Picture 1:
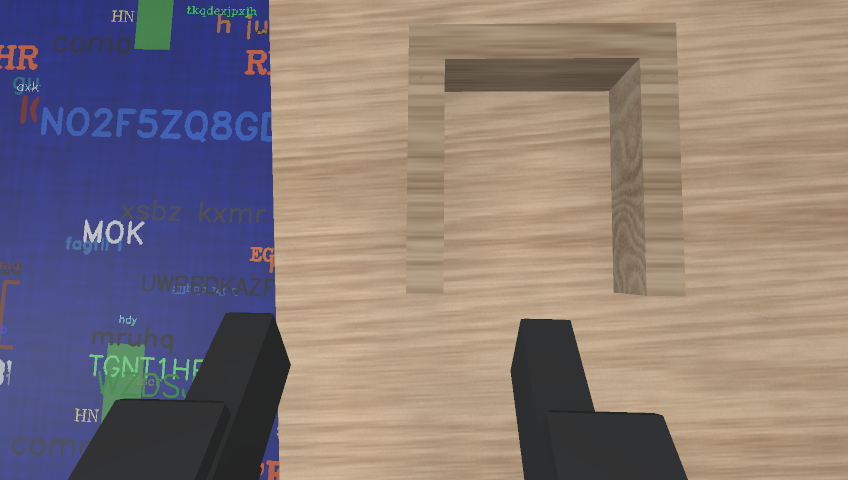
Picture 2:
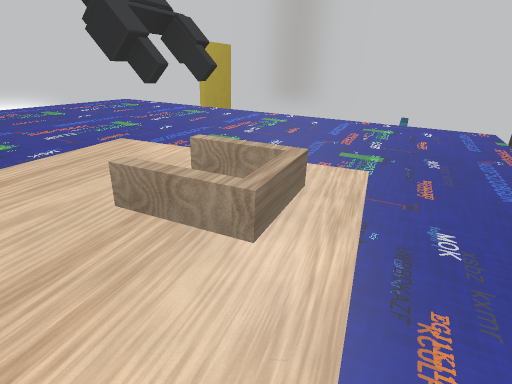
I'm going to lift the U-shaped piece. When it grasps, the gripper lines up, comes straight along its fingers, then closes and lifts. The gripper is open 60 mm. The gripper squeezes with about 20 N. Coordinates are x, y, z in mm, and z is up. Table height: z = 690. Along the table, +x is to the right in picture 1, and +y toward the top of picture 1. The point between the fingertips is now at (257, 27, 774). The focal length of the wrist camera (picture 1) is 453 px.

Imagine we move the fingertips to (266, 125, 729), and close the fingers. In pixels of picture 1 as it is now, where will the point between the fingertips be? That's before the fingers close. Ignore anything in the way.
(433, 54)

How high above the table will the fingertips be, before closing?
39 mm

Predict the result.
The fingers miss it, and close on air.

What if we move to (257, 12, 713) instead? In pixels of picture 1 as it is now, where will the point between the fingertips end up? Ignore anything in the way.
(411, 354)

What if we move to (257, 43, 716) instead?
(411, 275)

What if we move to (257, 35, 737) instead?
(407, 299)

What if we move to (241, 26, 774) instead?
(334, 343)

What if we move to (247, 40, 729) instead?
(379, 284)
